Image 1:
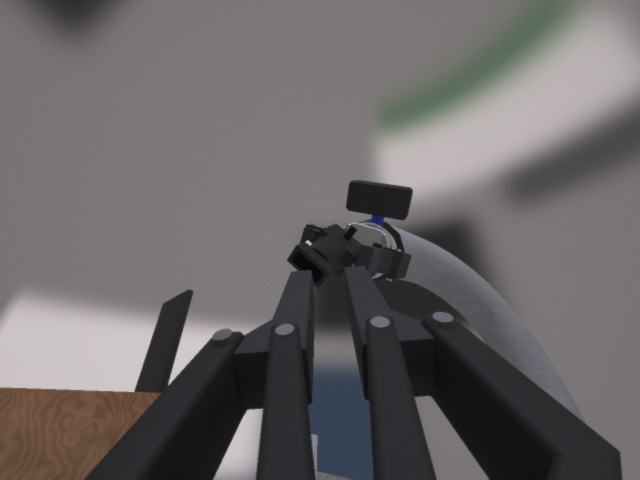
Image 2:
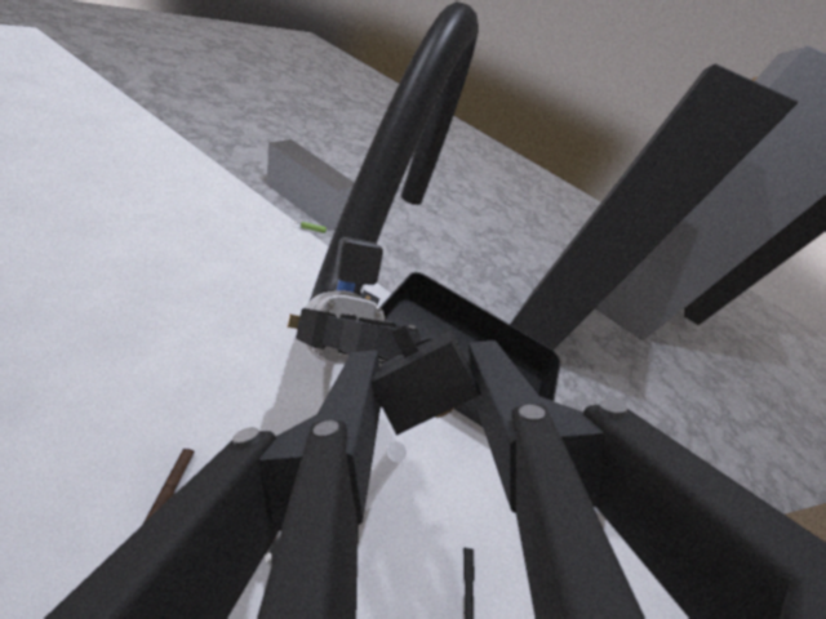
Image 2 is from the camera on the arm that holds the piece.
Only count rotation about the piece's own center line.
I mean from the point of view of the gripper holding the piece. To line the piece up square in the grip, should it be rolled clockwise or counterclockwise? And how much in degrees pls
clockwise, 22.7°
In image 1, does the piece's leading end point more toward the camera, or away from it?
toward
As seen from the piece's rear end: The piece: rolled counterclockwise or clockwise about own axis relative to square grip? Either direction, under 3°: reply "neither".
counterclockwise
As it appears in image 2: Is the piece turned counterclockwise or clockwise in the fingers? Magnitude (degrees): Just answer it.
counterclockwise, 22.7°
